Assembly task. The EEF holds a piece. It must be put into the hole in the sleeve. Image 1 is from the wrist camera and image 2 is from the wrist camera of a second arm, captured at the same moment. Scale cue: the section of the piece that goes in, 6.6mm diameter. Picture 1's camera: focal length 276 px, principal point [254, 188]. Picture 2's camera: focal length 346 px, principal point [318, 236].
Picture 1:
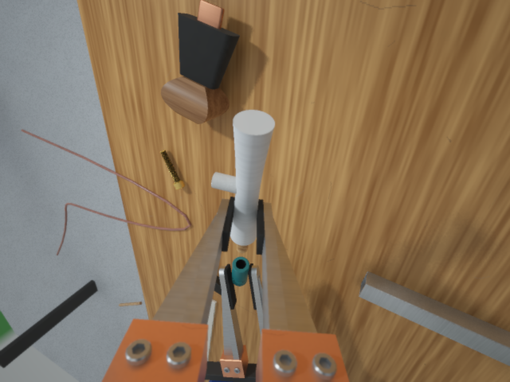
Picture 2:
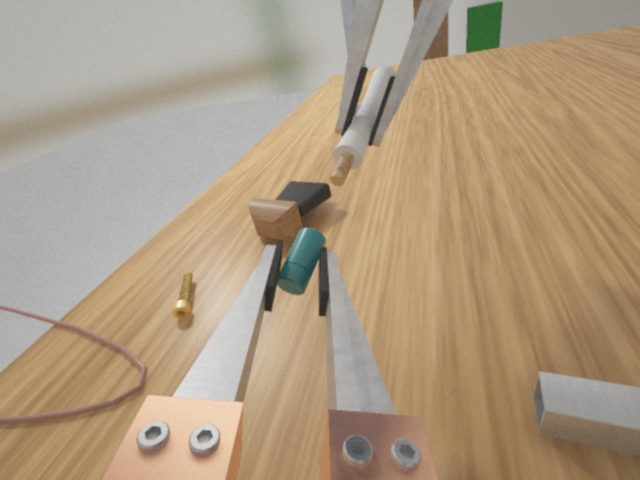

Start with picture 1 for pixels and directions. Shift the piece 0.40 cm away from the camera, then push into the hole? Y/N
Yes. It's already straight, so go ahead.
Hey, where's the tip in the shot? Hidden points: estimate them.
[242, 248]
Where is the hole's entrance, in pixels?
[240, 264]
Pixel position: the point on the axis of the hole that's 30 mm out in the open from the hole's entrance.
[243, 241]
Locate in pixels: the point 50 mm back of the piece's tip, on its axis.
[247, 192]
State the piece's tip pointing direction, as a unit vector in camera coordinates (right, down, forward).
[-0.08, 0.65, 0.75]
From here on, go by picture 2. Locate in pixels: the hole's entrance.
[313, 236]
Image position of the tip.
[336, 180]
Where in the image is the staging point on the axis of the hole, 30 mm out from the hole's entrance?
[336, 185]
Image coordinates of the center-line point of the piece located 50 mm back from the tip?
[367, 115]
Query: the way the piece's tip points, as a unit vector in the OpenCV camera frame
[-0.34, 0.76, -0.55]
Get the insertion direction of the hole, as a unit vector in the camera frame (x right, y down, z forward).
[-0.34, 0.76, -0.55]
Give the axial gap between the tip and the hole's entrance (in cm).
2.88 cm
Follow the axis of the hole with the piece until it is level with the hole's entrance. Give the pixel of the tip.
[313, 230]
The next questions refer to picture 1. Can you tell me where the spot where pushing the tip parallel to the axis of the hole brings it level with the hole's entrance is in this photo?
[240, 269]
